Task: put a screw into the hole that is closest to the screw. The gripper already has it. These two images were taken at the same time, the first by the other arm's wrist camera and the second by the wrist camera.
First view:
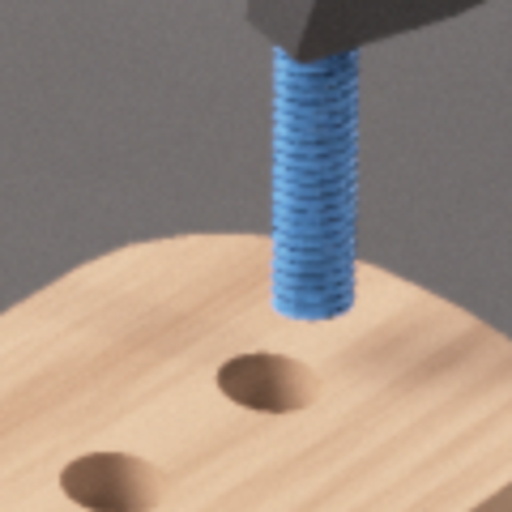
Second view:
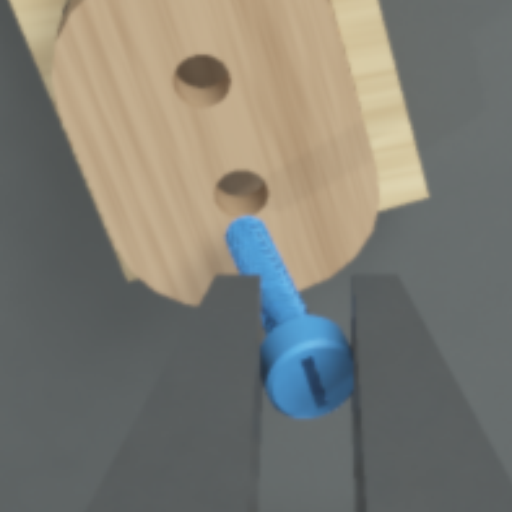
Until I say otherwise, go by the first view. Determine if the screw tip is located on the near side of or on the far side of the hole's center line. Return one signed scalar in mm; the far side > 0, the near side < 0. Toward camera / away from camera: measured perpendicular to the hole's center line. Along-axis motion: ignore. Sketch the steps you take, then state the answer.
The first view: tip at (313, 305), hole at (269, 382)
The second view: tip at (245, 234), hole at (241, 194)
Let g be the gap along the axis, d the offset away from the first view's camera, and s the offset to the right in the first view
s ≈ 1.9 mm
In the first view it looks 4.8 mm out along the axis: 0.84 g + 0.55 d = 4.8
In the second view it looks 0.1 mm across the axis (right is positive): 0.71 d - 0.71 s = 0.1
Solving: g = 4.4 mm, d = 2.0 mm
Answer: 2.0

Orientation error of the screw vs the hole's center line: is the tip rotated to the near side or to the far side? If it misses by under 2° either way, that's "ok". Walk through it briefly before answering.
Tip at (313, 305)
10 mm back along its center line: (315, 145)
If it were straight, that would be at (335, 158)
The difference has a component of 13.0 px to the far side
At about 8.99 px/mm, that's 13.0 / 8.99 = 1.4 mm
Its rear end leans asin(1.4 / 10) = 8° that way, so its tip points to the near side
Answer: Near side

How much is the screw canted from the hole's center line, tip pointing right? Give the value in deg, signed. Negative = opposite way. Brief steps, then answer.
Tip at (313, 305)
10 mm back along its center line: (315, 145)
If it were straight, that would be at (335, 158)
The difference has a component of 20.9 px left
At about 17.43 px/mm, that's 20.9 / 17.43 = 1.2 mm
Its rear end leans asin(1.2 / 10) = 7° that way, so its tip points right
Answer: 7

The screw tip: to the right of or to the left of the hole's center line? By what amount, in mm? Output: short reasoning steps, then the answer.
Tip at (313, 305), hole at (269, 382)
Gap along the axis ≈ 4.4 mm
Pushed straight in, it lands at (303, 368)
Its miss has a component of 31.8 px right
Scale that way ≈ 16.95 px/mm
Offset = 31.8 / 16.95 = 1.9 mm
Answer: Right, 1.9 mm
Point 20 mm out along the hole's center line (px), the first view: (312, 86)
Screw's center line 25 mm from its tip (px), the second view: (303, 357)
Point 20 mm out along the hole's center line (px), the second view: (249, 287)
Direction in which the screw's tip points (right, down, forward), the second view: [-0.27, -0.55, 0.79]
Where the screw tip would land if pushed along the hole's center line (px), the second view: (243, 214)
